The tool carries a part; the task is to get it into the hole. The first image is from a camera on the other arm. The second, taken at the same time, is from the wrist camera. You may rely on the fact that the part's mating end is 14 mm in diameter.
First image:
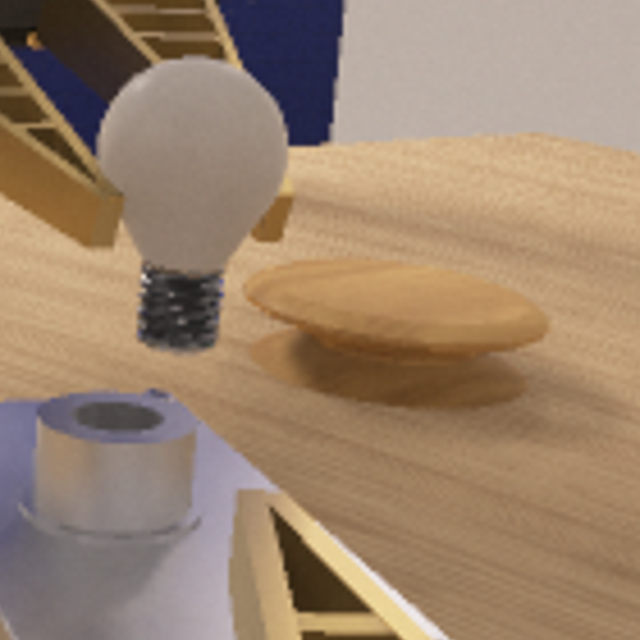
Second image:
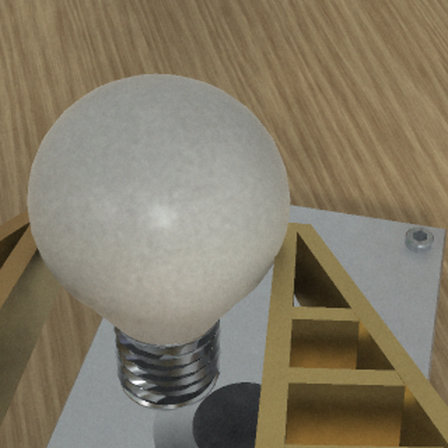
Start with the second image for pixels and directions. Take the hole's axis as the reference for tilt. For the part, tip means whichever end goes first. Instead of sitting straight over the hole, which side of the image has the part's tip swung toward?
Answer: Left

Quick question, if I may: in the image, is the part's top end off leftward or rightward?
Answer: It is off 2.3° rightward.

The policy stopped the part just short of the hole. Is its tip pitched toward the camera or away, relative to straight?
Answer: Its tip is pitched toward the camera.
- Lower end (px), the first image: (176, 340)
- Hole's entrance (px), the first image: (117, 416)
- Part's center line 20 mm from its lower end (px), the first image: (186, 222)
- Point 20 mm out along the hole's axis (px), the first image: (125, 297)
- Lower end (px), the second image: (169, 373)
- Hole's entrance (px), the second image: (243, 423)
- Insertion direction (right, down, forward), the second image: [-0.12, 0.70, 0.71]
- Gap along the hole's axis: 12.1 mm
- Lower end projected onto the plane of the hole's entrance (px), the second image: (174, 422)
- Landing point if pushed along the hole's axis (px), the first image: (171, 410)

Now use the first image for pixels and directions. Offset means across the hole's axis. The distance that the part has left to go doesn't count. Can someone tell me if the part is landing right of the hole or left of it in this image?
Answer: It's landing right of it.

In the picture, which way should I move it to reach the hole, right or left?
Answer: left
